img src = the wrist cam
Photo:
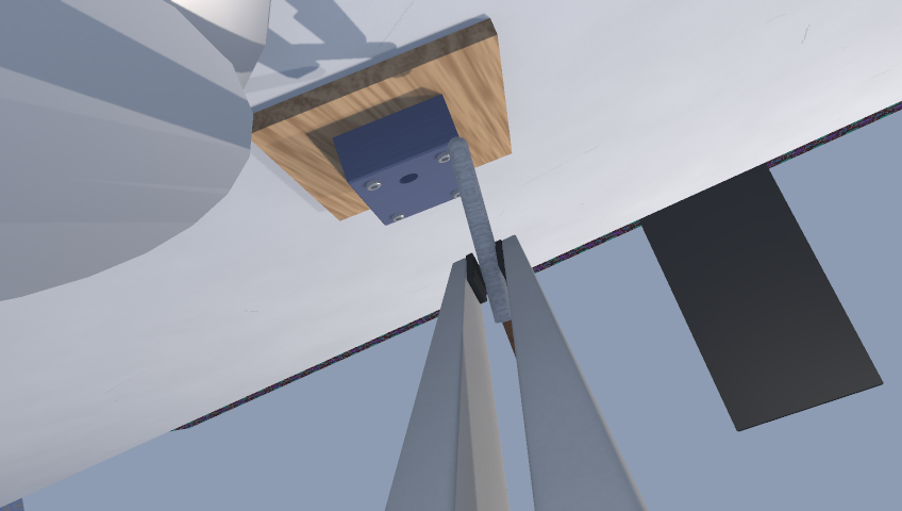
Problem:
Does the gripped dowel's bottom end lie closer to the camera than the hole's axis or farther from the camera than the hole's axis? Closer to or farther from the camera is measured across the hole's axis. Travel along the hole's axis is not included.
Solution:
closer
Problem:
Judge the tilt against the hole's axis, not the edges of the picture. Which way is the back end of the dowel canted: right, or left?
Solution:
It's canted left.
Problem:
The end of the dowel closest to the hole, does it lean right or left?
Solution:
It leans right.
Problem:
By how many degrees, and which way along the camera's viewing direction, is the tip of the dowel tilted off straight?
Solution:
16° toward the camera
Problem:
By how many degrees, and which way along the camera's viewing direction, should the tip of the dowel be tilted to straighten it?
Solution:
16° away from the camera
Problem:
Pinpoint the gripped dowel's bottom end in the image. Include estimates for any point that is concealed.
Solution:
(455, 137)
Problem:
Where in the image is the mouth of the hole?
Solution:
(408, 178)
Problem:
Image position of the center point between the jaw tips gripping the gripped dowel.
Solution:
(489, 258)
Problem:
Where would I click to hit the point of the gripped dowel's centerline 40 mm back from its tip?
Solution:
(498, 295)
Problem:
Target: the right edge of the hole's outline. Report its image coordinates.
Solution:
(418, 175)
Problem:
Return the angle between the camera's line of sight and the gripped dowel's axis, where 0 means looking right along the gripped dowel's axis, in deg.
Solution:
82°
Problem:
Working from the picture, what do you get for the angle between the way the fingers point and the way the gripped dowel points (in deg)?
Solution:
70°
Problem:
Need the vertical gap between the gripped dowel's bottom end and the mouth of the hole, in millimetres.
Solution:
2.6 mm
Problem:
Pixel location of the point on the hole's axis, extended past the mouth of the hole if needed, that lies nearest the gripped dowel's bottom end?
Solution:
(411, 186)
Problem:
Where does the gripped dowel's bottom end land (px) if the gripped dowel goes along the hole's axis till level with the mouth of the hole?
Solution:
(451, 128)
